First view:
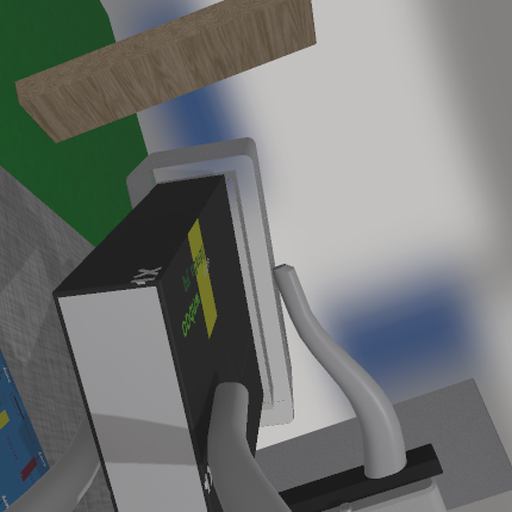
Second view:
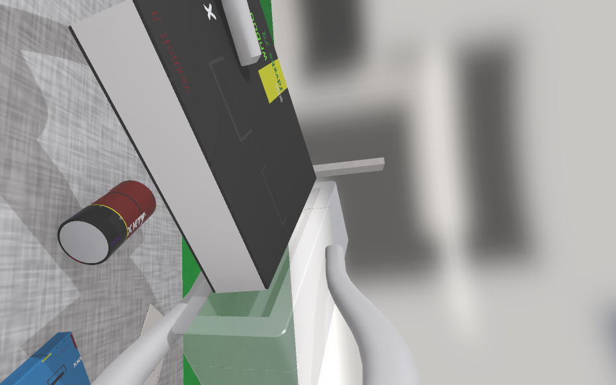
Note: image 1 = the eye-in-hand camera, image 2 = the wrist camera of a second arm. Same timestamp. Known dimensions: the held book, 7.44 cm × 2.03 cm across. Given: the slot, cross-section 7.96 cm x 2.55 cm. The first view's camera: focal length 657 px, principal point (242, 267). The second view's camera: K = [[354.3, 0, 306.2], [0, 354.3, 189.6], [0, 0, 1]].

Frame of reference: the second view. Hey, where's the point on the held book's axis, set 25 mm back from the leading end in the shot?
(253, 171)
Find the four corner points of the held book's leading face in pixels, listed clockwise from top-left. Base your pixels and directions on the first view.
(157, 183), (224, 173), (263, 394), (204, 399)
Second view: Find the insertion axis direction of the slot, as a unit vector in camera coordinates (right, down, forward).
[0.23, 0.87, 0.44]
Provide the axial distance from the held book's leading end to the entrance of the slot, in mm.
3
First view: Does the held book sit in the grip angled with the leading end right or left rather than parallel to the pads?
Right
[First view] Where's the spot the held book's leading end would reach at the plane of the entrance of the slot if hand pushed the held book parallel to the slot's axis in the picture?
(214, 291)
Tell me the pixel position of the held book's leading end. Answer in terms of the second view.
(275, 225)
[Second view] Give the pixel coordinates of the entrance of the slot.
(271, 238)
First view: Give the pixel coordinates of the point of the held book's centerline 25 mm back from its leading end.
(200, 329)
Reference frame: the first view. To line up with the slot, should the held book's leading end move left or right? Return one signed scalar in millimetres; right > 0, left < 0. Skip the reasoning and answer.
1
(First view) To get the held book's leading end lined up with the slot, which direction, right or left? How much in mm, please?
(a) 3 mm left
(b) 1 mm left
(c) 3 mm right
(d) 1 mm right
d
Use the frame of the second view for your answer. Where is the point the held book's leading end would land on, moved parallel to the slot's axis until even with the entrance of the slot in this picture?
(277, 230)
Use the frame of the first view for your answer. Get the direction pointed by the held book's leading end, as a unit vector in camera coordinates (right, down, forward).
[0.11, -0.35, 0.93]
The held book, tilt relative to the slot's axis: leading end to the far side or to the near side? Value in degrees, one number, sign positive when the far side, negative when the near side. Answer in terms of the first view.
-2
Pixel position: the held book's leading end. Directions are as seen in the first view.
(213, 294)
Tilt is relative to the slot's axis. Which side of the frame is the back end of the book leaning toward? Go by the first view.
Left
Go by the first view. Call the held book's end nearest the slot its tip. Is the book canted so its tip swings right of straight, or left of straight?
Right
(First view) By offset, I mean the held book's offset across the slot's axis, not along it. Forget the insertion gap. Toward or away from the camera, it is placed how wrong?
Too much toward the camera
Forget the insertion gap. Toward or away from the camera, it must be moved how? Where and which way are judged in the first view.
Away from the camera
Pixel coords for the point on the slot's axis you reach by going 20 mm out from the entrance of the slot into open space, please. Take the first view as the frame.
(209, 333)
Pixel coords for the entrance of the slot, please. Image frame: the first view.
(215, 306)
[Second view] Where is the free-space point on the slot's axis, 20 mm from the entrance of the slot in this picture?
(256, 195)
